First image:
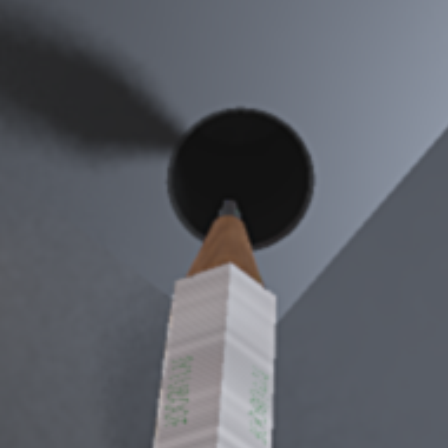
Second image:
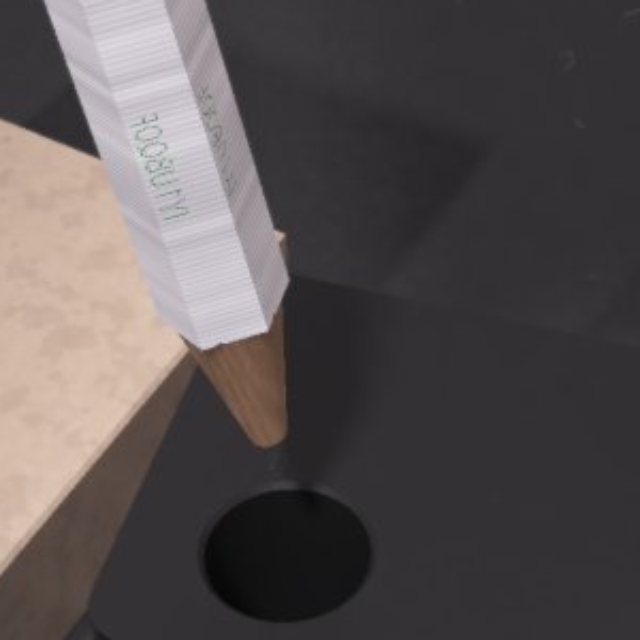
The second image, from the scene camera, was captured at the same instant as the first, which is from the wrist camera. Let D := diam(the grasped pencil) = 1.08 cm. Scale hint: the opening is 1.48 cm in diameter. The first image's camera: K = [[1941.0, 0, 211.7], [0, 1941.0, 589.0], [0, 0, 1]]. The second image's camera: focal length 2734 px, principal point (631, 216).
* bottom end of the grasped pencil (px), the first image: (230, 204)
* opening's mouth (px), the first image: (240, 181)
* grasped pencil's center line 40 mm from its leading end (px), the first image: (213, 411)
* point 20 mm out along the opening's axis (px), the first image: (243, 240)
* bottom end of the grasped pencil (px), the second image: (281, 472)
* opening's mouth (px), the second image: (287, 550)
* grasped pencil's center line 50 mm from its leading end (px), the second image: (144, 56)
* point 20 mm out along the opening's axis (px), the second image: (278, 402)
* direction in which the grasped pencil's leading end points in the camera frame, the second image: [0.11, 0.68, 0.73]
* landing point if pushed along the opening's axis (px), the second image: (286, 539)
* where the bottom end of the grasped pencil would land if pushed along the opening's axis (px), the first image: (229, 178)

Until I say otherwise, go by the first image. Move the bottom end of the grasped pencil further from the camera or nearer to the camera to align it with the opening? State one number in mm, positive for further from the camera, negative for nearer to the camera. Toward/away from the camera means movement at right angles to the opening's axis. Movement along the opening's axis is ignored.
0

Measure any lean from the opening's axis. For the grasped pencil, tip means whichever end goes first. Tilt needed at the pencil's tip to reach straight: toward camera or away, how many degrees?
Away, 8.8°

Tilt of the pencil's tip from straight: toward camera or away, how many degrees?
Toward, 8.8°
